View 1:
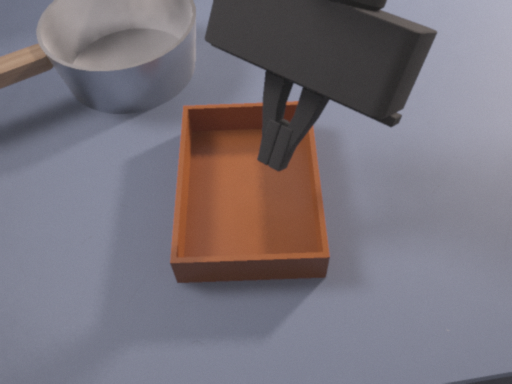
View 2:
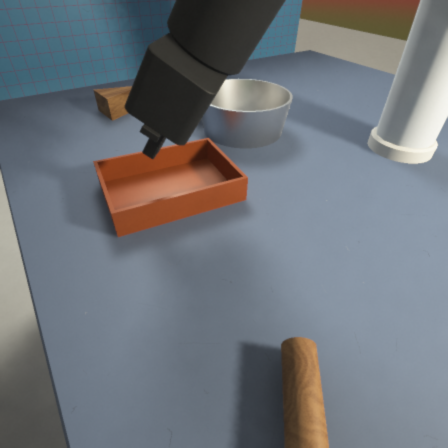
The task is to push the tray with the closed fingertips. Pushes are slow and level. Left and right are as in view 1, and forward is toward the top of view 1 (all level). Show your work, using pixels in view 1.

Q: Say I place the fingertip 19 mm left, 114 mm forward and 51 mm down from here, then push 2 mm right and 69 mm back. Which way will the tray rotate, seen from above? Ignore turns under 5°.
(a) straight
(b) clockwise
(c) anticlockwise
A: Center of mass: (249, 189)
Path: (248, 101) to (249, 161)
Looking along the push, its line passes 1 mm left of the center of mass.
That leaves almost no lever to turn it.
Answer: a
